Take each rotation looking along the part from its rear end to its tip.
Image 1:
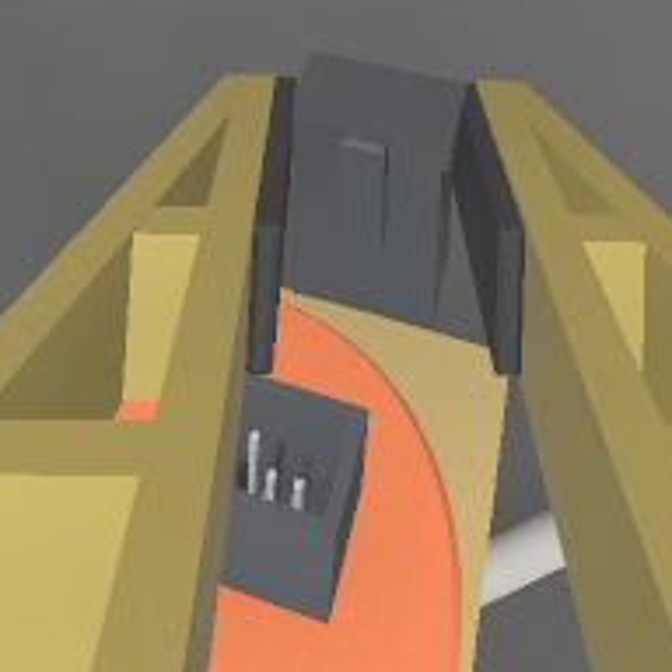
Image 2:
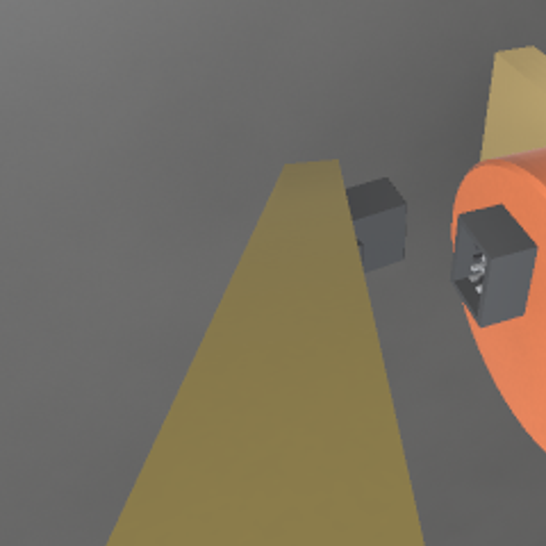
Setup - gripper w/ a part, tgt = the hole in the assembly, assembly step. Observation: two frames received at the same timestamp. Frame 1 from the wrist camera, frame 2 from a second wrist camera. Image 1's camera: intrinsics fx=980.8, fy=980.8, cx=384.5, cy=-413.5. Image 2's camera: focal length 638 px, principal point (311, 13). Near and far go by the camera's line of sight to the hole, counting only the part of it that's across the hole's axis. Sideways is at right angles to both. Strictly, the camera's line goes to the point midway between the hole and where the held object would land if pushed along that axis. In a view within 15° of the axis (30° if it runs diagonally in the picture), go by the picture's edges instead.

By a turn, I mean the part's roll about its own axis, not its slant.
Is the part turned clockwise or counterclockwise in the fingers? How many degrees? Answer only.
clockwise, 16°

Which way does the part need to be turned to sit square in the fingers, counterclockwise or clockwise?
counterclockwise
